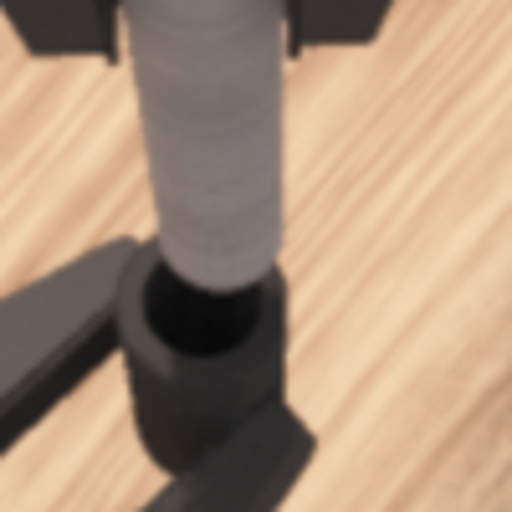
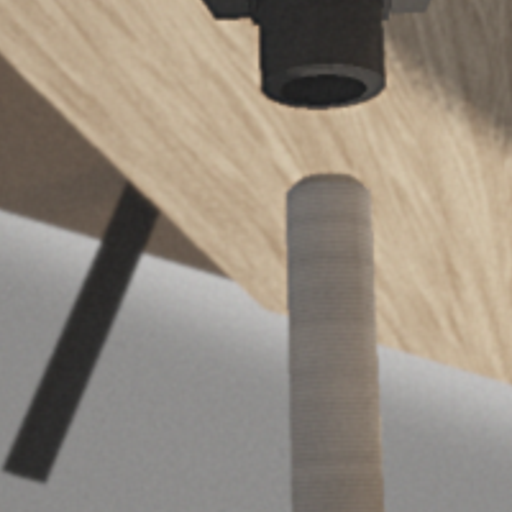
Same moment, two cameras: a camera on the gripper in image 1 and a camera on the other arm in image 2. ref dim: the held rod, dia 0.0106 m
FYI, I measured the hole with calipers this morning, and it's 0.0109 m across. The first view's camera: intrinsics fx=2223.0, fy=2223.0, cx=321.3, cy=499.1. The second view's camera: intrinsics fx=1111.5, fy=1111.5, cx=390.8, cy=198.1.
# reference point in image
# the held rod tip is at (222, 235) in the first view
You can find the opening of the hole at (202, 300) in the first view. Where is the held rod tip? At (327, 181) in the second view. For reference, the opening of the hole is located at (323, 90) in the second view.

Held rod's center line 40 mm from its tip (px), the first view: (204, 23)
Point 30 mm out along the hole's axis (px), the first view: (193, 162)
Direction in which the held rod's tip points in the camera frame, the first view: [-0.01, 0.24, 0.97]
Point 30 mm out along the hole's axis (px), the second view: (333, 332)
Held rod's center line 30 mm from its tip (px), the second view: (335, 428)
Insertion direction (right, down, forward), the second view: [-0.05, -0.97, 0.24]
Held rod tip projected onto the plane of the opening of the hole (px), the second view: (324, 97)
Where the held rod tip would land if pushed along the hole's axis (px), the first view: (224, 282)
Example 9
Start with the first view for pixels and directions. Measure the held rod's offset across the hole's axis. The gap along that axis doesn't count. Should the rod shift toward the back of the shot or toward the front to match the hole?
Toward the front
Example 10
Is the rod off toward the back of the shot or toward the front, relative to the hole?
Toward the back
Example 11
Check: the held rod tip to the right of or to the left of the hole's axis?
Right
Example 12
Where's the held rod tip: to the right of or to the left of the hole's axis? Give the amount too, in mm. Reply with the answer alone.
Right, 2 mm
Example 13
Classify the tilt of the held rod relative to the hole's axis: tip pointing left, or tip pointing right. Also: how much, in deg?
Right, 1°
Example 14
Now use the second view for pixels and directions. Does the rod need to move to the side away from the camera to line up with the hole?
No
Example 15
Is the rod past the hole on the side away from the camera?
Yes
